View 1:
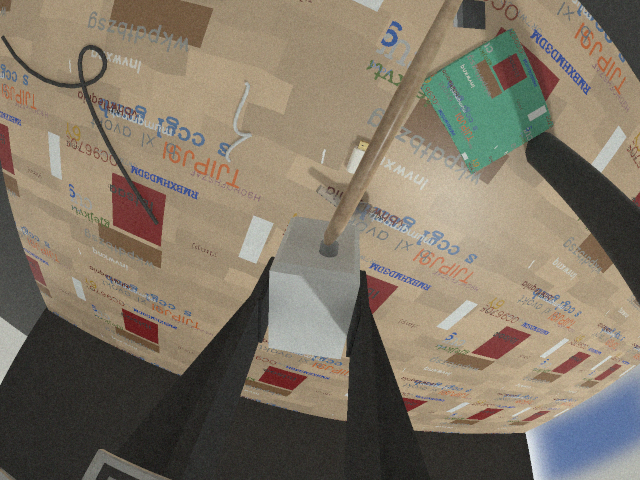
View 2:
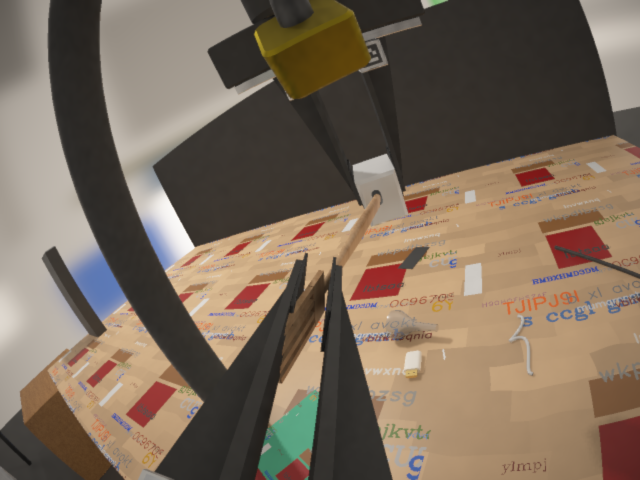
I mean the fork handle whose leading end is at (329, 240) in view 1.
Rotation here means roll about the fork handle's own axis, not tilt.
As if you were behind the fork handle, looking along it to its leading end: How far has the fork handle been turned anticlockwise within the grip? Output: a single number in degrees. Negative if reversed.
8

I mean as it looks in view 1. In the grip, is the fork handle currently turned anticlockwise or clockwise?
Anticlockwise
